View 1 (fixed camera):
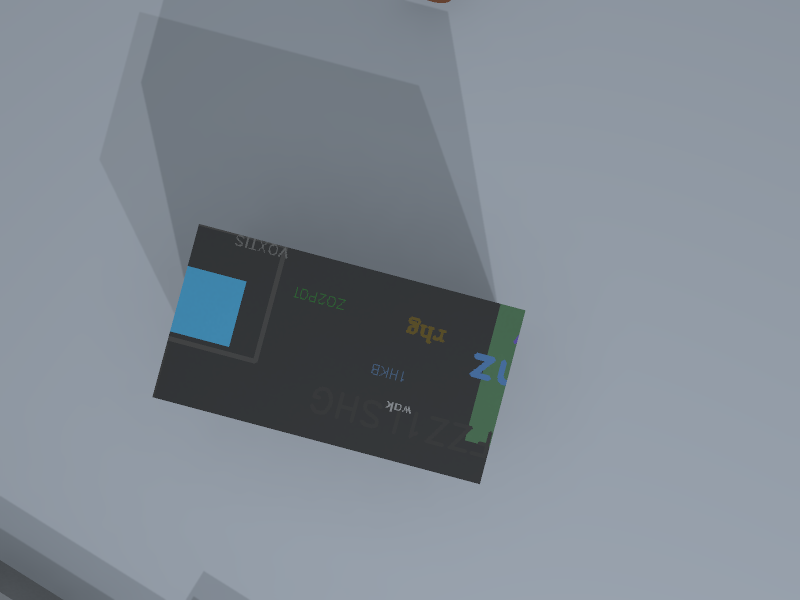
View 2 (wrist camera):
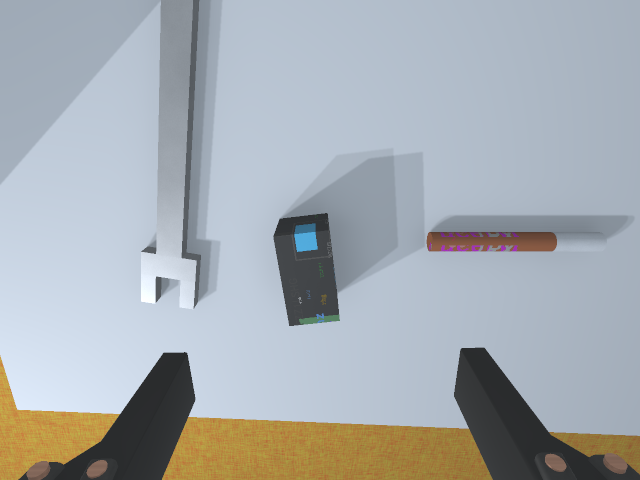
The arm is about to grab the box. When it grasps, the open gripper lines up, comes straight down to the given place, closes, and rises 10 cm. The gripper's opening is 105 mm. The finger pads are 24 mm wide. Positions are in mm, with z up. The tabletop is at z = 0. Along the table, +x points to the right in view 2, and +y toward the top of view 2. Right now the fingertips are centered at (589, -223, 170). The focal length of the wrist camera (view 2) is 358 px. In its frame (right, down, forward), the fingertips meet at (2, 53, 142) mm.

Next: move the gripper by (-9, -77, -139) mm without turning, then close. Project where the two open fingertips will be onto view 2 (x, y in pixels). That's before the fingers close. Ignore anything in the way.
(247, 332) and (373, 330)

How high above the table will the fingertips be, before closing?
31 mm

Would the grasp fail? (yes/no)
yes

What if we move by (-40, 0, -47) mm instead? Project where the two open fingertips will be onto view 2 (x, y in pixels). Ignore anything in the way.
(144, 312) and (346, 309)

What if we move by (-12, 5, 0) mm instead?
(160, 366) and (428, 362)

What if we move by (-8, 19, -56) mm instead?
(207, 271) and (407, 268)
